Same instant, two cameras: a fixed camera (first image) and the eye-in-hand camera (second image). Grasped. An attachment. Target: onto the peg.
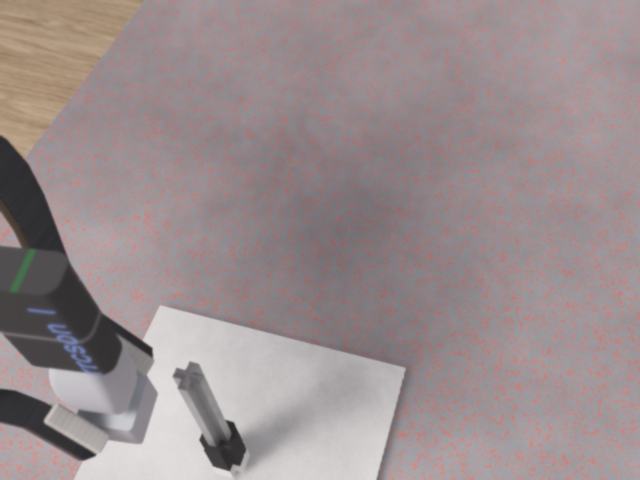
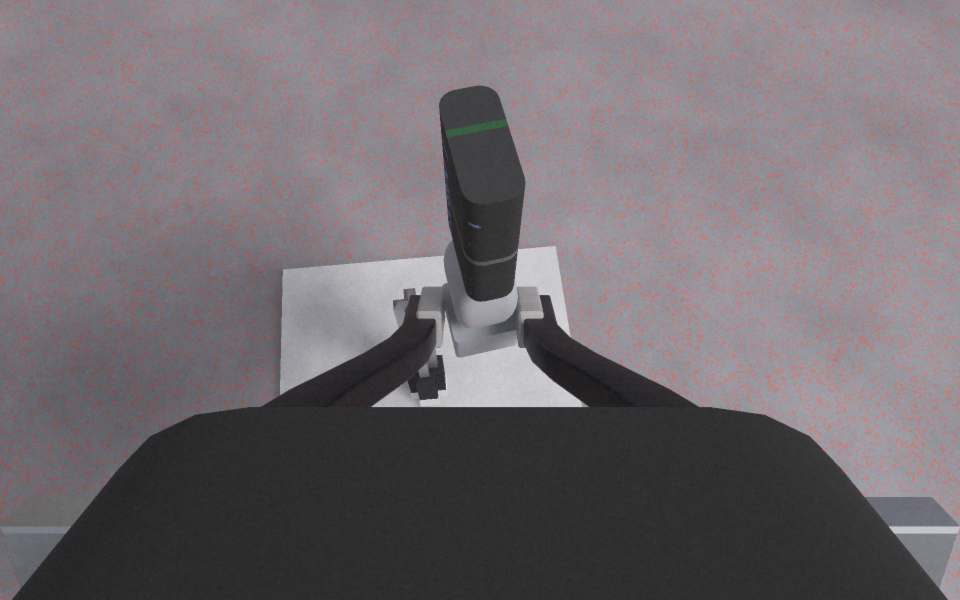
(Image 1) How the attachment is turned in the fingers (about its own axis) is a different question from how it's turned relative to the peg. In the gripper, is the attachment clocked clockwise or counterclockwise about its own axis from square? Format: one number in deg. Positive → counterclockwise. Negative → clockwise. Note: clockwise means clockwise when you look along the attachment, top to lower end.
13

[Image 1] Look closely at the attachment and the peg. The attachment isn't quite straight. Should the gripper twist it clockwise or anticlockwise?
clockwise

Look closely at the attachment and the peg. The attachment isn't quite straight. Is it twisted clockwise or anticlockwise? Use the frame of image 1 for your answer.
anticlockwise

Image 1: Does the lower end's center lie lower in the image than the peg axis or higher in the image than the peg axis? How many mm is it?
lower, 13.7 mm

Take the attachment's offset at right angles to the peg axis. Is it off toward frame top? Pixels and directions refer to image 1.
No

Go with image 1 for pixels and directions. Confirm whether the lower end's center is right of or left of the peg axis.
left

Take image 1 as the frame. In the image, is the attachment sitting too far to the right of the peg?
No

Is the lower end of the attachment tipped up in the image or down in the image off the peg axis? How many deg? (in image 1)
0 degrees

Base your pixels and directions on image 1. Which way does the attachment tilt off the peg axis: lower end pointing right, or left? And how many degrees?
0 degrees
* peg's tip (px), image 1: [187, 374]
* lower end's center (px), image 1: [124, 414]
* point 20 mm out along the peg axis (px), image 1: [171, 342]
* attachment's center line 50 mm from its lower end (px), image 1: [55, 326]
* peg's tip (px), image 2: [409, 302]
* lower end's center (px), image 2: [480, 323]
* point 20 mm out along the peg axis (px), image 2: [401, 266]
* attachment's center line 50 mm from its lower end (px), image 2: [480, 219]
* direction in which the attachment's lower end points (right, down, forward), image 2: [0.00, 0.40, 0.91]
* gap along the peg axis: 5.2 mm
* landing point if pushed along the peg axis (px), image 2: [480, 331]
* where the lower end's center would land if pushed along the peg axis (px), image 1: [129, 421]
